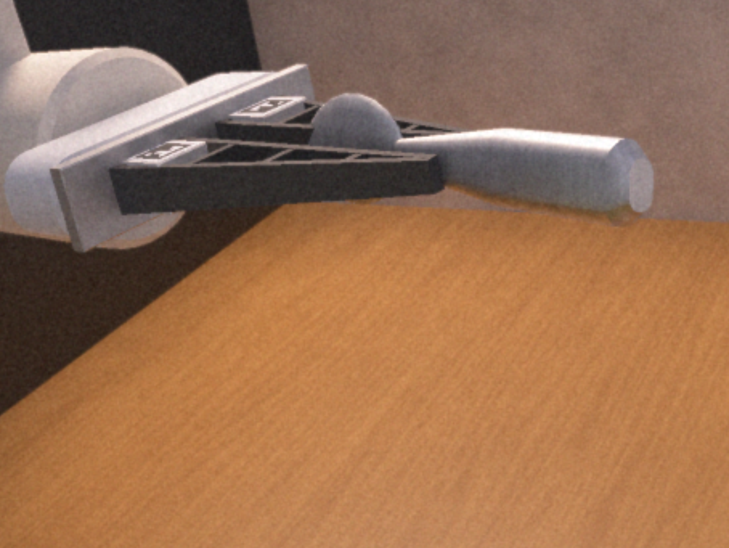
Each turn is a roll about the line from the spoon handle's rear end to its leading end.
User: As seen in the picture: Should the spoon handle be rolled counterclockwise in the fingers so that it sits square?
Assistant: yes

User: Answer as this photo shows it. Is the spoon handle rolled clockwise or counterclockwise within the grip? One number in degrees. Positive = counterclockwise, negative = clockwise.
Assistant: -15.3

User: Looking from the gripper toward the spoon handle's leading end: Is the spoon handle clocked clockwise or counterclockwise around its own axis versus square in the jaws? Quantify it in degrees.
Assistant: counterclockwise, 15.3°

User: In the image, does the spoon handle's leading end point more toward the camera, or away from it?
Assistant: toward
